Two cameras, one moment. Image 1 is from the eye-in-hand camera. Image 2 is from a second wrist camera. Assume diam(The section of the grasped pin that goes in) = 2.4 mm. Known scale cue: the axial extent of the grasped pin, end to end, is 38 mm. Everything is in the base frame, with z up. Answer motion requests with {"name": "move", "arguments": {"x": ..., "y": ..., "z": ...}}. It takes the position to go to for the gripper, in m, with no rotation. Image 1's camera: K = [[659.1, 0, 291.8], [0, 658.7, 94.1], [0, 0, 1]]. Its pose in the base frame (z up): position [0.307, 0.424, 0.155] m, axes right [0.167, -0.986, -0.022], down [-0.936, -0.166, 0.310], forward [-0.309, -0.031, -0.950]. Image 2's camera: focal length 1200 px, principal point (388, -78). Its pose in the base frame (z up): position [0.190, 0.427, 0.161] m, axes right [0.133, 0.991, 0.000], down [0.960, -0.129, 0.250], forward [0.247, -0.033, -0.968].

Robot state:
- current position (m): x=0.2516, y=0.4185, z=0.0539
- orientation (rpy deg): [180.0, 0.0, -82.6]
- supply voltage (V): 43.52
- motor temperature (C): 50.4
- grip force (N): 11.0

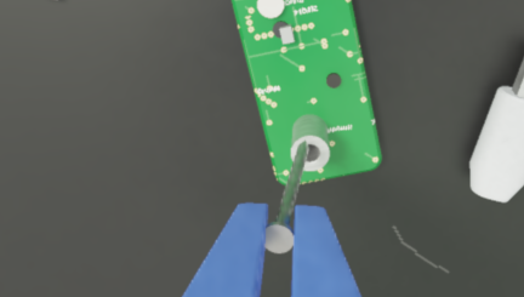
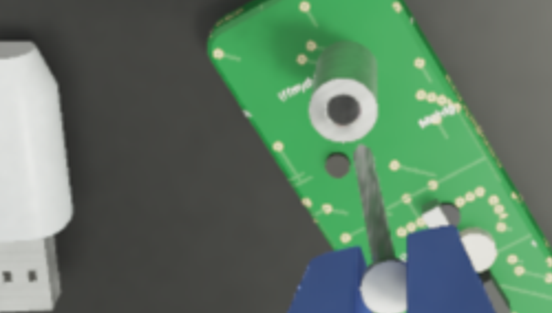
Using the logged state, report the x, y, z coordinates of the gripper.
x=0.2516, y=0.4185, z=0.0539
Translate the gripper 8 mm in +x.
{"name": "move", "arguments": {"x": 0.2596, "y": 0.4185, "z": 0.0539}}
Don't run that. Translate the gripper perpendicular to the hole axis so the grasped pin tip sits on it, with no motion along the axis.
{"name": "move", "arguments": {"x": 0.2478, "y": 0.4167, "z": 0.0539}}
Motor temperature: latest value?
50.4 C
